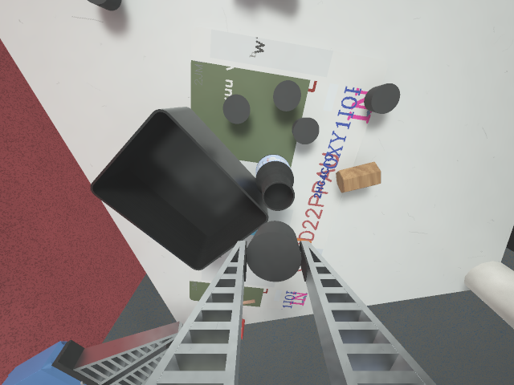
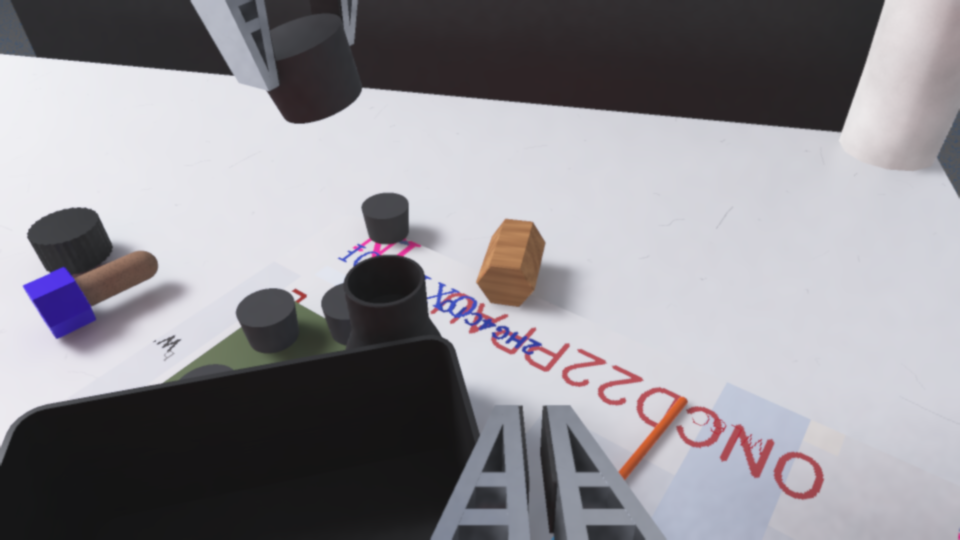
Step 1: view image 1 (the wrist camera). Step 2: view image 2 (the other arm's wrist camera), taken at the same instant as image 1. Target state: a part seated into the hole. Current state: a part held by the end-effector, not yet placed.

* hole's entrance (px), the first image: (278, 196)
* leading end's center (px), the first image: (275, 240)
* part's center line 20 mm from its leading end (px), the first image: (273, 254)
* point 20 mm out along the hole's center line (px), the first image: (280, 205)
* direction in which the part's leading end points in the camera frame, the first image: [0.15, -0.25, 0.96]
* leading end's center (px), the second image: (322, 100)
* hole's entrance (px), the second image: (384, 278)
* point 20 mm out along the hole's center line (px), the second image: (378, 242)
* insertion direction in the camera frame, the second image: [0.02, 0.77, 0.64]
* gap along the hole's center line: 86.9 mm
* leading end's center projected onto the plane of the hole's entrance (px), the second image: (357, 288)
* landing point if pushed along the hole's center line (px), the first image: (268, 191)

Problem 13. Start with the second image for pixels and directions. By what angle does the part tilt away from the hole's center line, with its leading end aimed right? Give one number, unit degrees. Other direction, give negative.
14

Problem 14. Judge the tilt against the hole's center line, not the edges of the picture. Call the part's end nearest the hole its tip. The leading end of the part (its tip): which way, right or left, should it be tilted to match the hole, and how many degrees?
Left, 14°

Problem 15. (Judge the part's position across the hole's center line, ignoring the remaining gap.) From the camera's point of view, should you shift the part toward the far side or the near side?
The far side

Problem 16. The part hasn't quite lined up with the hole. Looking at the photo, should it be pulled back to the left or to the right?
It should be pulled back to the right.

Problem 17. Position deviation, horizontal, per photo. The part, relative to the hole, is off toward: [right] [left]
Left

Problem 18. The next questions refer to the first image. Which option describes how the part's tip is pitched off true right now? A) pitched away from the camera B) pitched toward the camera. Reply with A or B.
A
